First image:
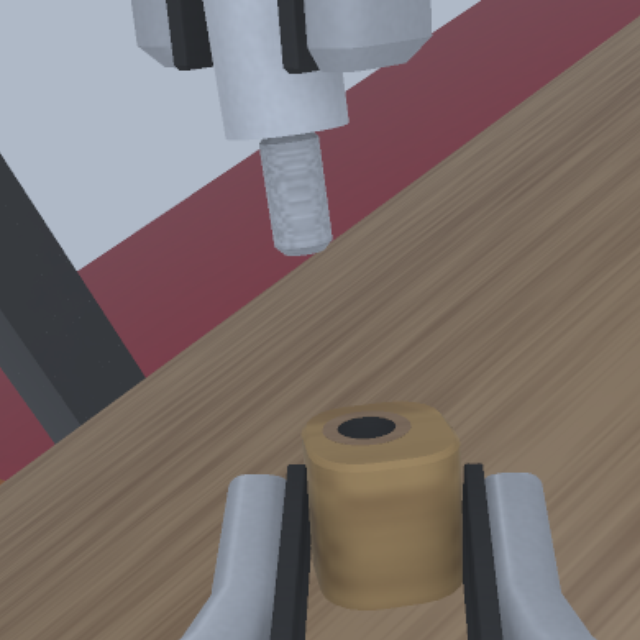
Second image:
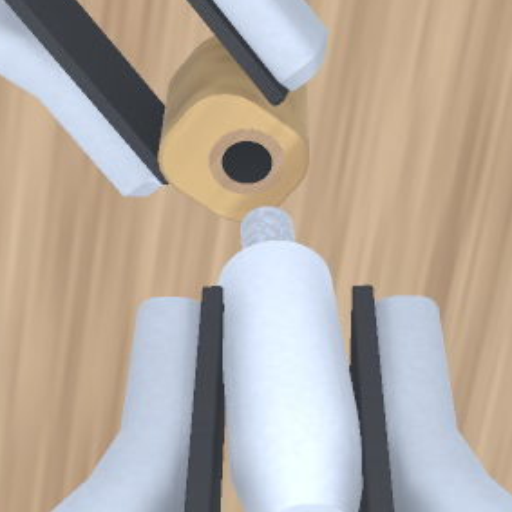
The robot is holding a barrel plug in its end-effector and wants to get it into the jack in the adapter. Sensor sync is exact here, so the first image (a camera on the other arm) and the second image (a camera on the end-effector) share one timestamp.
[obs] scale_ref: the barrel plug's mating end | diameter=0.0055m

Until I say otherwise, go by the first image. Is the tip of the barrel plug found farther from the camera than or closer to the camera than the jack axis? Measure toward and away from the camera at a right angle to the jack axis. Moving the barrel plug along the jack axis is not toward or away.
Closer
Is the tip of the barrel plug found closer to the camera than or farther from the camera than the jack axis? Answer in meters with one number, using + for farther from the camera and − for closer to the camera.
-0.001
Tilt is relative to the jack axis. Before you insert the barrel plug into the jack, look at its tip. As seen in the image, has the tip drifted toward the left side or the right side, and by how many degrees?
The right side, 4 degrees
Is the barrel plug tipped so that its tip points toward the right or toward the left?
Its tip points toward the right.
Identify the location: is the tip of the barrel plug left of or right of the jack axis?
Left
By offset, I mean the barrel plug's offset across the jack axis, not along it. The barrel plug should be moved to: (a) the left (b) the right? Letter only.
b
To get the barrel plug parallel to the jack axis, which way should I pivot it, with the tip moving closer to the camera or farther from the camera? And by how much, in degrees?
3° farther
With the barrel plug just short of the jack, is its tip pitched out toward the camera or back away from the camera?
Out toward the camera
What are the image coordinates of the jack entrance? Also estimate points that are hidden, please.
(366, 427)
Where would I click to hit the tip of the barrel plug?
(304, 251)
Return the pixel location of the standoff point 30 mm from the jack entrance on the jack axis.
(347, 124)
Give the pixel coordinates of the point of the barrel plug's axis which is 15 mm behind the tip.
(280, 84)
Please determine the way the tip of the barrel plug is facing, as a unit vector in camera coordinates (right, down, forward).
[0.12, 0.92, 0.38]
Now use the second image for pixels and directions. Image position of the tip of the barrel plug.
(266, 223)
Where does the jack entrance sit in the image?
(247, 162)
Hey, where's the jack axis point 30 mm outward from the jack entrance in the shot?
(240, 321)
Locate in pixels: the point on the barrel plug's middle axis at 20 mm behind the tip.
(282, 346)
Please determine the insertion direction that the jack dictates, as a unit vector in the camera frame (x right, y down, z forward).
[0.01, -0.60, 0.80]
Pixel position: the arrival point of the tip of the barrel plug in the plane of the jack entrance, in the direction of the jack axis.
(267, 130)
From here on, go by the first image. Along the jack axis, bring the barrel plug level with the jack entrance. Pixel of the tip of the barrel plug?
(320, 436)
